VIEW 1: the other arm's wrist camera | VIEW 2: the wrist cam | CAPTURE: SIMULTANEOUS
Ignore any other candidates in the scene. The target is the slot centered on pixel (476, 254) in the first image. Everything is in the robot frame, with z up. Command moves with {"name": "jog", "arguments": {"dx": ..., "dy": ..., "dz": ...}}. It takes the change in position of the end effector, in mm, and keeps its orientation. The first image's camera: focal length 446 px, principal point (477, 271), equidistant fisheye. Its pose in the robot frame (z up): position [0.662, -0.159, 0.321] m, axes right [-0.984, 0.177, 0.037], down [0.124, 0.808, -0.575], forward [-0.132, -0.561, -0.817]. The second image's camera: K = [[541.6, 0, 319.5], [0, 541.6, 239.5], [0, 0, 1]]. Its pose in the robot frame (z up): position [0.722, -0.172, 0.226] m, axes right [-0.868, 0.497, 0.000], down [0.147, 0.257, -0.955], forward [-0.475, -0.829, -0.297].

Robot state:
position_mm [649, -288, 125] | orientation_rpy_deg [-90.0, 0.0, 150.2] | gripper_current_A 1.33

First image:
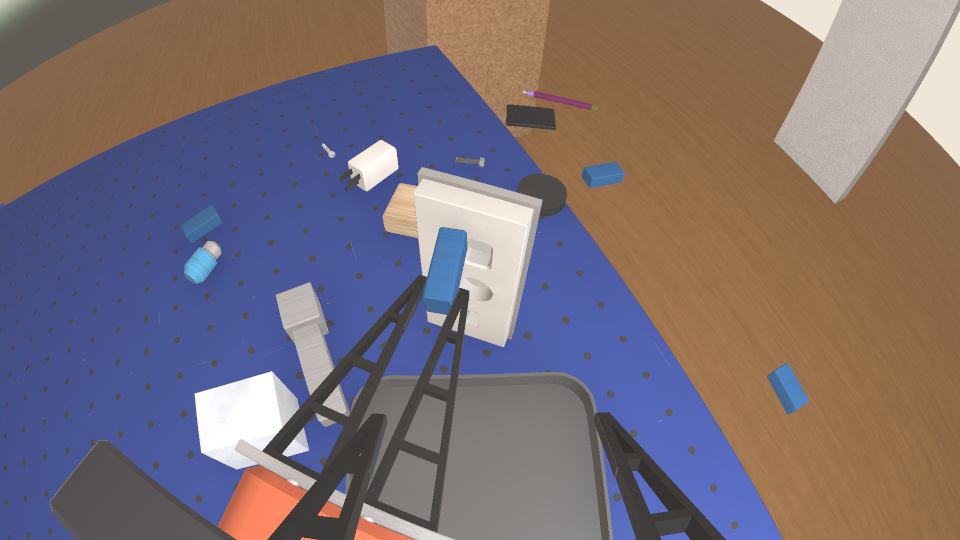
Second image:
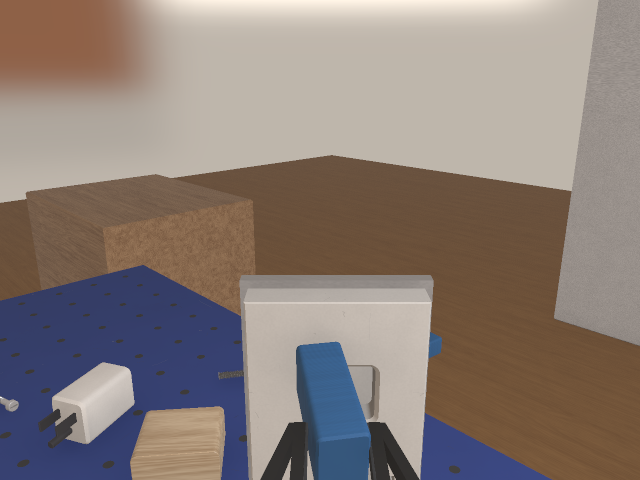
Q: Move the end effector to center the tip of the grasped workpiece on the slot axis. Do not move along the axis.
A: {"name": "jog", "arguments": {"dx": -11, "dy": 6, "dz": -14}}
